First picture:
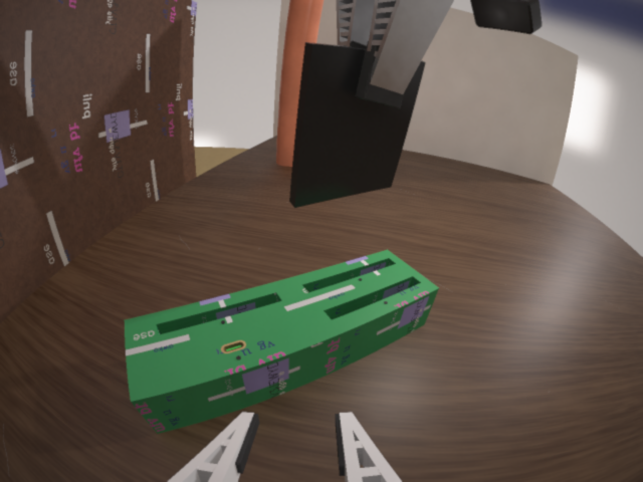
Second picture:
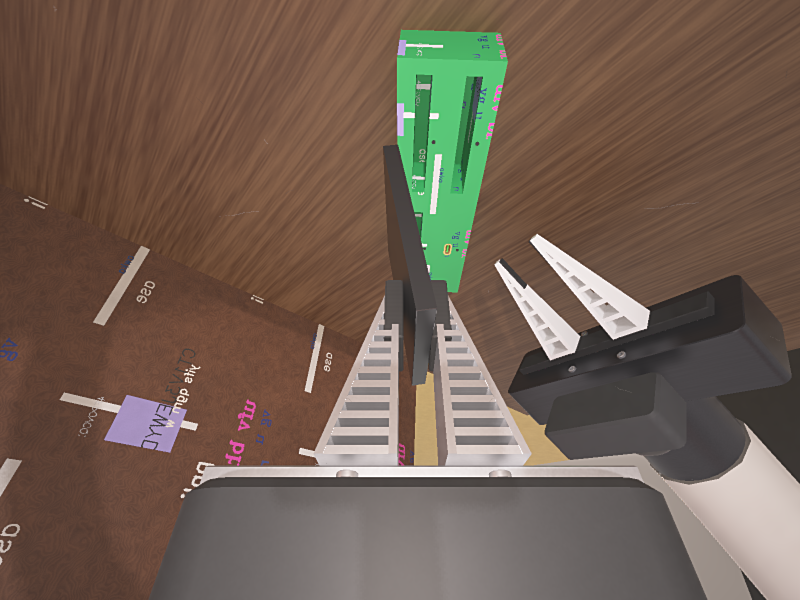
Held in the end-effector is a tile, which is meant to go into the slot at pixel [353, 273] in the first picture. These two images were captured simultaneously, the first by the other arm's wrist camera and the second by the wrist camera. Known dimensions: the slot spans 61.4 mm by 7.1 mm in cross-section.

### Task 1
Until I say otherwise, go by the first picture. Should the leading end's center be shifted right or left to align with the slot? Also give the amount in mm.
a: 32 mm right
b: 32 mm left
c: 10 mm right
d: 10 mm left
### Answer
c
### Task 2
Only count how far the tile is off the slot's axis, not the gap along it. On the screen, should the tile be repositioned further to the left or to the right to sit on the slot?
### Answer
It should be repositioned further to the right.
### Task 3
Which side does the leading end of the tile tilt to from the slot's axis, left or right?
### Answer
Left
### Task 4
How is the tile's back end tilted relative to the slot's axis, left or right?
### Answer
Right
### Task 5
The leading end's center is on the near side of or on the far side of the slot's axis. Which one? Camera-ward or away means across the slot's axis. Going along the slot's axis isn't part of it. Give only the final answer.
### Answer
Far side
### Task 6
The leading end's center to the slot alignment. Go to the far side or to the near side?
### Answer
Near side
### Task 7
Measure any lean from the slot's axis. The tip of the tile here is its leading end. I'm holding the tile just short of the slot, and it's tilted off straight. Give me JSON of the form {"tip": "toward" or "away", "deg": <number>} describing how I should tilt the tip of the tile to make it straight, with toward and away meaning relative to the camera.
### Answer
{"tip": "toward", "deg": 11}
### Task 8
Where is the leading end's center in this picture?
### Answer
(345, 193)
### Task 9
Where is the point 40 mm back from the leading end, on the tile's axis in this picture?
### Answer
(360, 119)
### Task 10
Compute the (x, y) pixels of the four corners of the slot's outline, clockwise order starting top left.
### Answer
(301, 284), (388, 257), (396, 263), (308, 292)
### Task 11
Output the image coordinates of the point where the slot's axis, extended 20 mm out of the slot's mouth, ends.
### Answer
(358, 243)
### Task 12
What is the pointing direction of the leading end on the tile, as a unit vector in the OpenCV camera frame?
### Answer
[-0.13, 0.74, 0.66]
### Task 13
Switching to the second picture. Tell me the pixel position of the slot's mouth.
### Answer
(420, 141)
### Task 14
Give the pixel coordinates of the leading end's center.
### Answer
(392, 205)
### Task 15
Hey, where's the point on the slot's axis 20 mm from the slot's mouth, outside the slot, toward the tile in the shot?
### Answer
(419, 165)
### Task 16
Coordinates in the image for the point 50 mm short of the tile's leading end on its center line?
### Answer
(411, 301)
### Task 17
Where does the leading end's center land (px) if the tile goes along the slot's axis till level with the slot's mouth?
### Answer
(398, 147)
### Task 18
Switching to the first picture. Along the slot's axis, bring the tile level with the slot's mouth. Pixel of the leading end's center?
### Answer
(336, 265)
